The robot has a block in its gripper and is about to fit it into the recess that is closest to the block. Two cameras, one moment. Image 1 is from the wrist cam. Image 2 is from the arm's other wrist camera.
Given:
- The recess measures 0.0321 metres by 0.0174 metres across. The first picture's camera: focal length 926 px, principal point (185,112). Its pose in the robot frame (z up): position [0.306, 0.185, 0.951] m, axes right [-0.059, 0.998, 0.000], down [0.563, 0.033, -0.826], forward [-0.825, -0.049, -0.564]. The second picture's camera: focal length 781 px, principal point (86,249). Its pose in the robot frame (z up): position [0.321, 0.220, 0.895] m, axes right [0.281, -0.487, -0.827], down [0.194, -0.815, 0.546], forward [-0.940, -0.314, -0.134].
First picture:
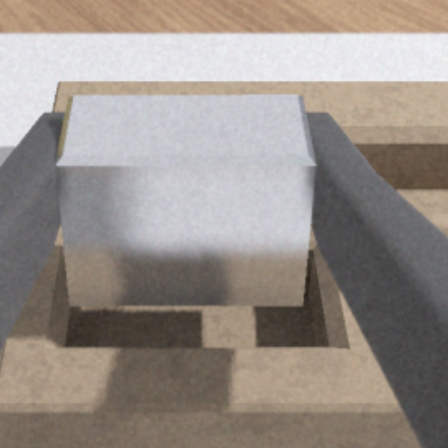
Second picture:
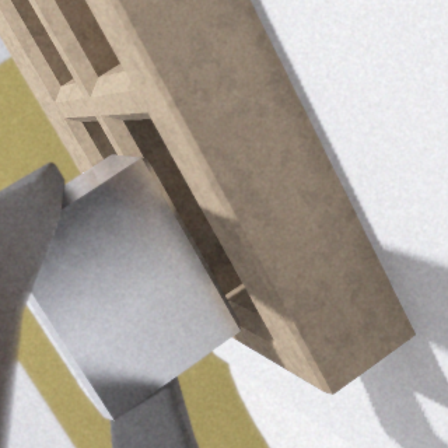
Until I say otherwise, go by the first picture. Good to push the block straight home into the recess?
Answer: Yes. It's lined up and straight, so slide it straight in.
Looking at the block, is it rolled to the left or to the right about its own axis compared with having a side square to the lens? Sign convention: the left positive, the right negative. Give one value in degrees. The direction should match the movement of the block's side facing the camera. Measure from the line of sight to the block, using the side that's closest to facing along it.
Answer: 0
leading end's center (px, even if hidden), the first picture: (186,271)
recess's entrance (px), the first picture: (196,284)
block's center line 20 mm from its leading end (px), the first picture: (185,145)
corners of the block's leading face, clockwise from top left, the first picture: (86,240), (286,240), (294,305), (77,306)
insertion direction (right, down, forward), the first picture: [0.00, 0.83, 0.56]
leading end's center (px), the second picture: (179,237)
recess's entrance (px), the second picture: (184,225)
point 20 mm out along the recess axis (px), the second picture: (67,304)
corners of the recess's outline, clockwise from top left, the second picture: (111,127), (150,126), (264,331), (212,304)
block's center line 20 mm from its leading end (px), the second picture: (62,316)
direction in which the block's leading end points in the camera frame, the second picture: [0.82, -0.55, 0.13]
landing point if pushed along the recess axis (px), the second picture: (186,232)
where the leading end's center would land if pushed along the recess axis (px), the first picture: (186,279)
